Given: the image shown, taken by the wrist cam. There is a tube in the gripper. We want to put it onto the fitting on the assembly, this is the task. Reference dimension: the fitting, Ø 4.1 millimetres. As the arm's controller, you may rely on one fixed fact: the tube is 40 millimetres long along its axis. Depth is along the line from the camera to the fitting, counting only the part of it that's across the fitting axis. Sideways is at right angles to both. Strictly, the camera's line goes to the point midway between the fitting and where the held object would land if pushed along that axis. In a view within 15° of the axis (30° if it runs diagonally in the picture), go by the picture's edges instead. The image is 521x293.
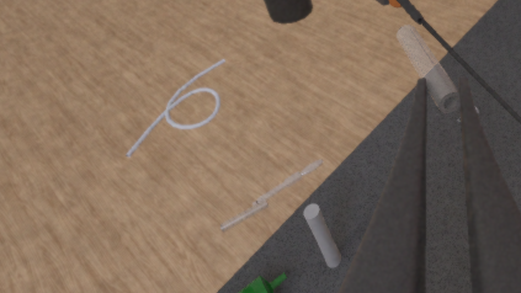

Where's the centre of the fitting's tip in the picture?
[420, 20]
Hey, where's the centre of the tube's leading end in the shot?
[406, 33]
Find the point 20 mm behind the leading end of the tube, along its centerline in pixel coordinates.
[425, 63]
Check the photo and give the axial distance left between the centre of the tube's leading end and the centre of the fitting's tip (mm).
0.9
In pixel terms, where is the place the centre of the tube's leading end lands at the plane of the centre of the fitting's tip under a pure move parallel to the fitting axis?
[405, 32]
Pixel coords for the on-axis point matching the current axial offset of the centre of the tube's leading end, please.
[421, 21]
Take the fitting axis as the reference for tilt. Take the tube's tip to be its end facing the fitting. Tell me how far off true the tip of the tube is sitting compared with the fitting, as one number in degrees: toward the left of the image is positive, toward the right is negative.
-3.0°
